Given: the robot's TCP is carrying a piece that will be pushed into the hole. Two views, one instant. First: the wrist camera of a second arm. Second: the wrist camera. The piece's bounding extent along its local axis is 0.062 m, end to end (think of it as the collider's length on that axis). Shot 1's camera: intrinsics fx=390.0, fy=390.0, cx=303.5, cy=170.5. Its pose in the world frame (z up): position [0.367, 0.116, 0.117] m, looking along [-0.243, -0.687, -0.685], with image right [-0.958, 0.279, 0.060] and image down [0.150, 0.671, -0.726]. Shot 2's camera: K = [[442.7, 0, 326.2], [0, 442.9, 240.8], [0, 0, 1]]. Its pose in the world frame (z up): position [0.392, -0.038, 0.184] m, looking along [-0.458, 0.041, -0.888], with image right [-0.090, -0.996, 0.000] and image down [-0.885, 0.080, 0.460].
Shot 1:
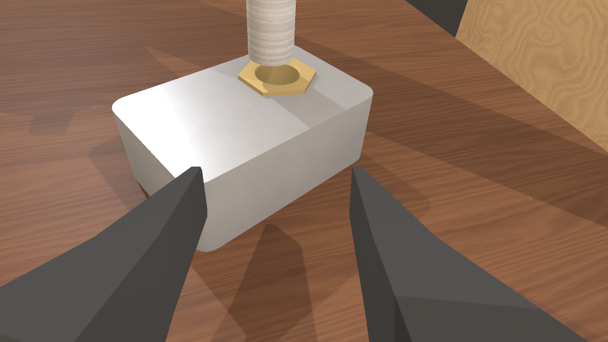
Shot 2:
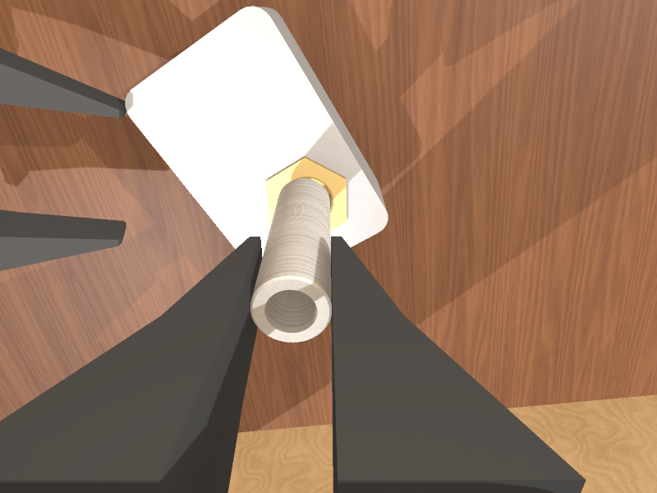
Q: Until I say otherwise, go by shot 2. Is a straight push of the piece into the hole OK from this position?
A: No. Shift the piece 1.0 mm right and 2.9 mm away from the camera. Then guide it straight in.

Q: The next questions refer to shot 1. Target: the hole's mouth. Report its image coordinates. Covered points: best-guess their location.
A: (277, 72)

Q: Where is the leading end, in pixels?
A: (271, 55)

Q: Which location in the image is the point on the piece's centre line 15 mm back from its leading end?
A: (271, 17)

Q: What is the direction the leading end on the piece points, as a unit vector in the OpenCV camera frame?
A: [-0.06, 0.73, 0.69]

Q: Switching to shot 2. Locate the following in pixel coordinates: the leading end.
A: (303, 203)

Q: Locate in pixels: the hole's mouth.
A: (306, 202)

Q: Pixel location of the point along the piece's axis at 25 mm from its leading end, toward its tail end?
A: (300, 236)

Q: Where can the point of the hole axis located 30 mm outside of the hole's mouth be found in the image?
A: (303, 239)

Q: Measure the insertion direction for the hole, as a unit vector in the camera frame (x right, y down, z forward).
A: [0.00, -0.46, 0.89]

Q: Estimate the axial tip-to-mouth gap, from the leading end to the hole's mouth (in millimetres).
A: 8.4

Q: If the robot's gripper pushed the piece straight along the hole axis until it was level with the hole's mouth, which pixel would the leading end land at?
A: (304, 194)

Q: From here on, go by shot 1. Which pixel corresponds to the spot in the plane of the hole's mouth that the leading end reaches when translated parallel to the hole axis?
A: (270, 73)
